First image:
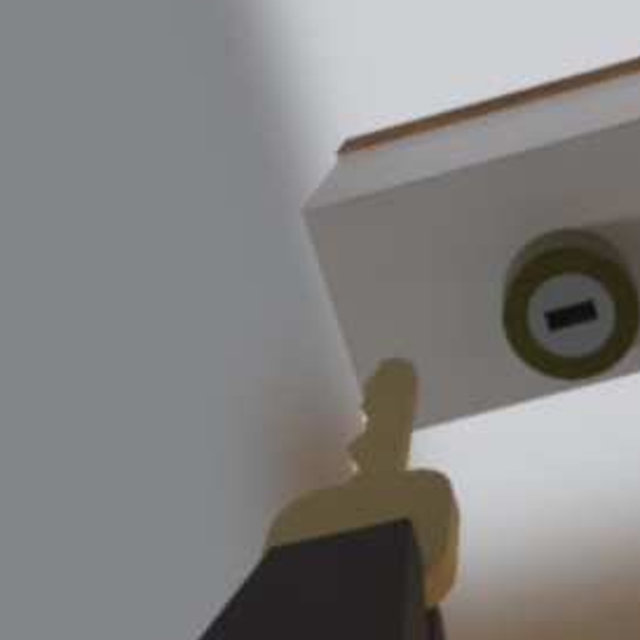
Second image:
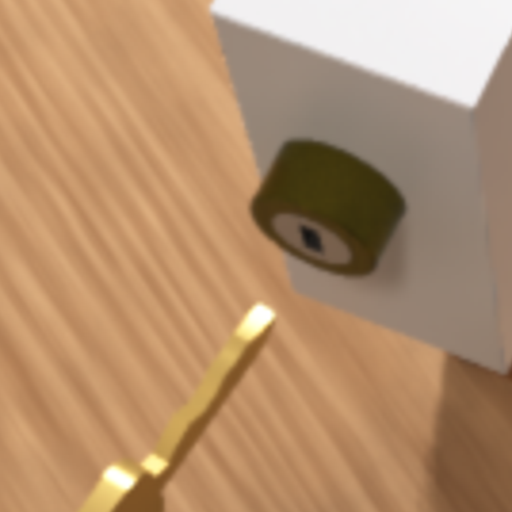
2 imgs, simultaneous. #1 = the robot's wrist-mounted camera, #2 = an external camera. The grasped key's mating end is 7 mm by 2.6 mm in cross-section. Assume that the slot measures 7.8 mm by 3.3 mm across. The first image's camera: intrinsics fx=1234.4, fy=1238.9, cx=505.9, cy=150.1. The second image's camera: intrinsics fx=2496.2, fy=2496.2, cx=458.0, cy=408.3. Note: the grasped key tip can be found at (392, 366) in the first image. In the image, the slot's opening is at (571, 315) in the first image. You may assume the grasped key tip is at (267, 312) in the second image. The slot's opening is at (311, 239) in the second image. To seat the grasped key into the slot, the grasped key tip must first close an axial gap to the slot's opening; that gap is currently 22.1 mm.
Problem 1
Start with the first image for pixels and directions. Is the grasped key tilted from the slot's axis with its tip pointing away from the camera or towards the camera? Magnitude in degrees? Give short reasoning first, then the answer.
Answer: If it were straight, the grasped key would be seen about 23° from end-on
It's seen about 29° from end-on
Its tail end leans 29 - 23 = 6° away from the camera, so its tip points towards the camera
So: 6° towards
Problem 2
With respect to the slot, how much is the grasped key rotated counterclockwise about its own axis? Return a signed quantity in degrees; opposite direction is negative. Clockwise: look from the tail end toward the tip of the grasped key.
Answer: -2
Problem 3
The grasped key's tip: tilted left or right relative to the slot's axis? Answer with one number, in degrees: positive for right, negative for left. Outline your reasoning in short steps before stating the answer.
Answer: Tip at (392, 366)
30 mm back along its center line: (369, 499)
If it were straight, that would be at (361, 469)
The difference has a component of 9.6 px right
At about 9.1 px/mm, that's 9.6 / 9.1 = 1.1 mm
Its tail end leans asin(1.1 / 30) = 2° that way, so its tip points left
So: -2
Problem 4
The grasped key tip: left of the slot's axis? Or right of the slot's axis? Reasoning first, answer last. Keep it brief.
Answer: Tip at (392, 366), slot at (571, 315)
Gap along the axis ≈ 22.1 mm
Pushed straight in, it lands at (409, 311)
Its miss has a component of 161.5 px left
Scale that way ≈ 6.64 px/mm
Offset = 161.5 / 6.64 = 24.3 mm
So: left
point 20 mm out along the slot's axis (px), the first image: (575, 365)
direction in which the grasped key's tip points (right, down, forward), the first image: [0.00, -0.32, 0.95]
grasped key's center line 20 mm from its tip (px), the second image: (184, 428)
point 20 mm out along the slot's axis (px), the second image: (252, 351)
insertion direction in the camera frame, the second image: [0.42, -0.85, 0.33]
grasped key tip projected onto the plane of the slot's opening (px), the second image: (336, 181)
